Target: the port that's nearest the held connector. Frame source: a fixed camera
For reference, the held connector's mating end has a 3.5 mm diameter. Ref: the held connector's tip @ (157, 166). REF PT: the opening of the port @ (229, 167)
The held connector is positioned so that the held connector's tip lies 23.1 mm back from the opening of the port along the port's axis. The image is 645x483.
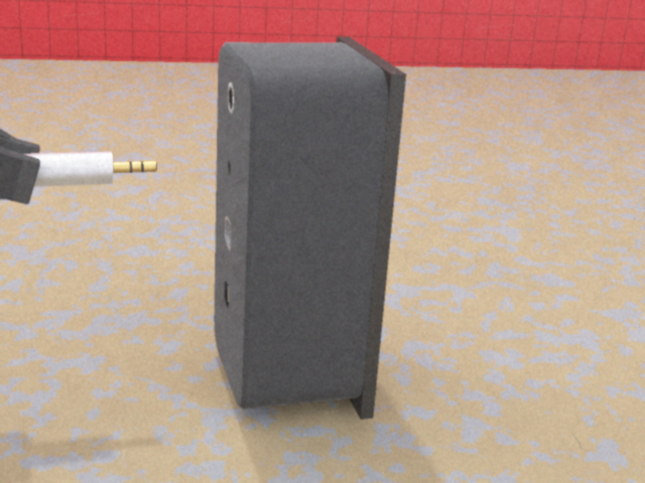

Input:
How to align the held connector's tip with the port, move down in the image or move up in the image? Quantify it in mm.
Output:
1.0 mm down

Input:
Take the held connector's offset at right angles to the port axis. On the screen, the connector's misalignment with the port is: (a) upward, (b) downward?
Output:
(a) upward

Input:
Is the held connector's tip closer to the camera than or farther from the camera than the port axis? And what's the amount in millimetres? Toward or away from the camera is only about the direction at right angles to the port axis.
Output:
0.3 mm closer

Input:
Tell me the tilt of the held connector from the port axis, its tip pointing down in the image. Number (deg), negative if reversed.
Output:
0

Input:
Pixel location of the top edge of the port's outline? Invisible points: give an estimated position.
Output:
(229, 160)

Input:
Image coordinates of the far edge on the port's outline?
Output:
(228, 167)

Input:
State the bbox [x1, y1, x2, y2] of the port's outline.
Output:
[228, 160, 230, 173]

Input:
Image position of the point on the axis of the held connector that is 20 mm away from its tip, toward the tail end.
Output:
(91, 168)

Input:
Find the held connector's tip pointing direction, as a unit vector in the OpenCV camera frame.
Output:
[0.96, -0.05, 0.28]

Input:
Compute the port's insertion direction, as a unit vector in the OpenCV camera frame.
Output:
[0.96, -0.05, 0.28]

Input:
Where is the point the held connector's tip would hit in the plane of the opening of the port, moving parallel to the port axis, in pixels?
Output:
(229, 164)
